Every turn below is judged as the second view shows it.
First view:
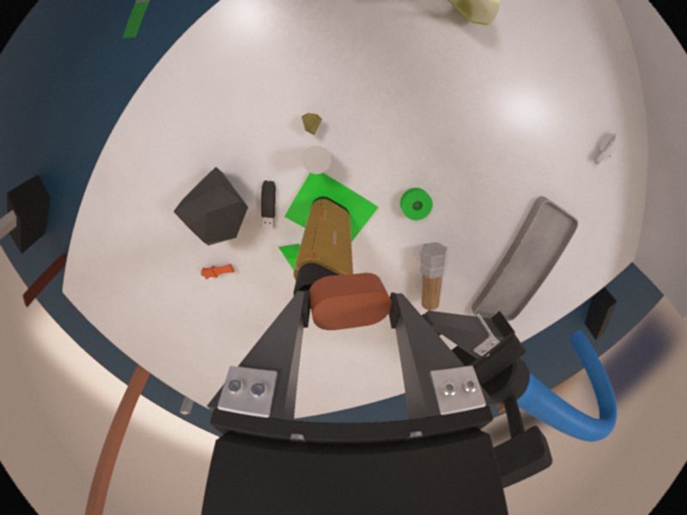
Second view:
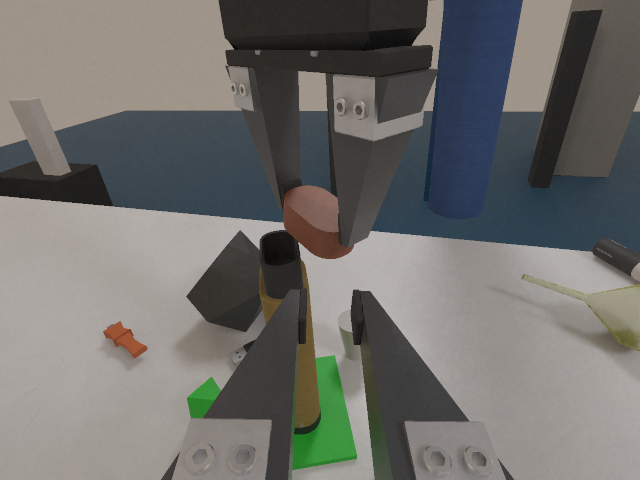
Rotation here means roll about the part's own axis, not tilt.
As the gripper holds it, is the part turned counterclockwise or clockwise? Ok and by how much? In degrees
0 degrees
